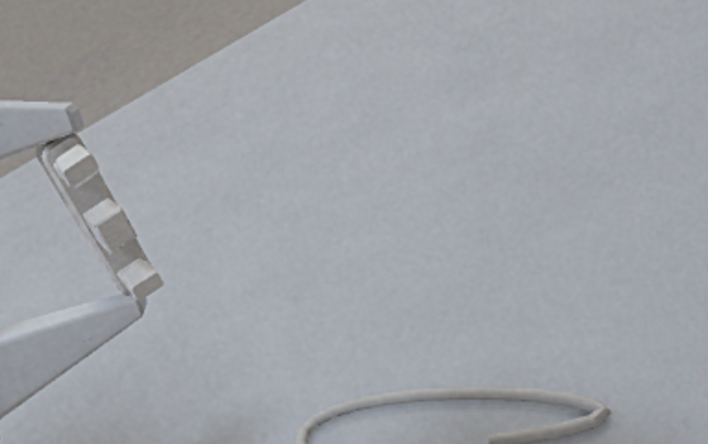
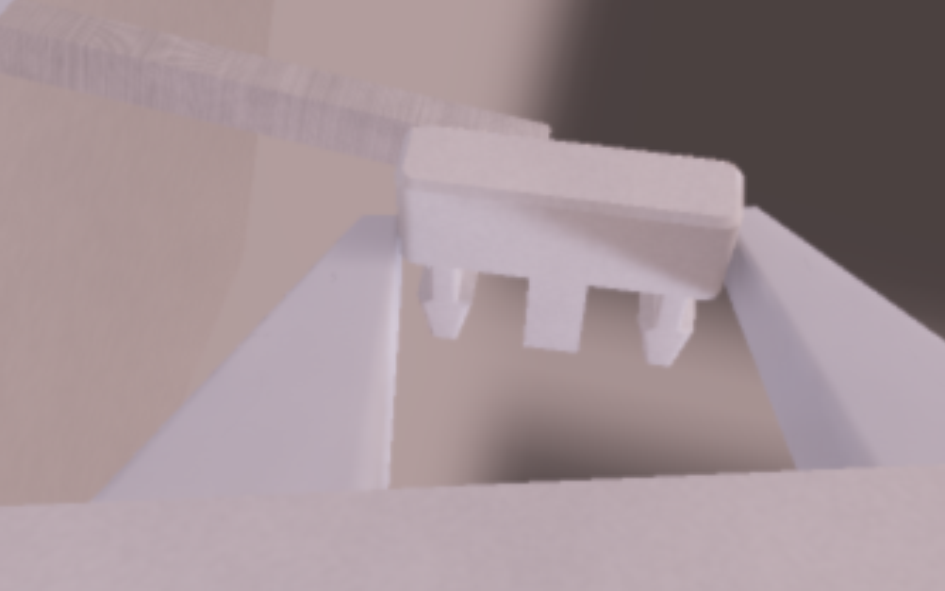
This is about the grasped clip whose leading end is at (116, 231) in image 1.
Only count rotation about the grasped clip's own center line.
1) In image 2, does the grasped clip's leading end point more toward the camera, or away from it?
away
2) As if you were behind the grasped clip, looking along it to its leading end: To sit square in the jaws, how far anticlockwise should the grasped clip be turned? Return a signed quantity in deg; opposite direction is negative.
+10
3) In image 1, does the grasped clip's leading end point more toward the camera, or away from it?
toward
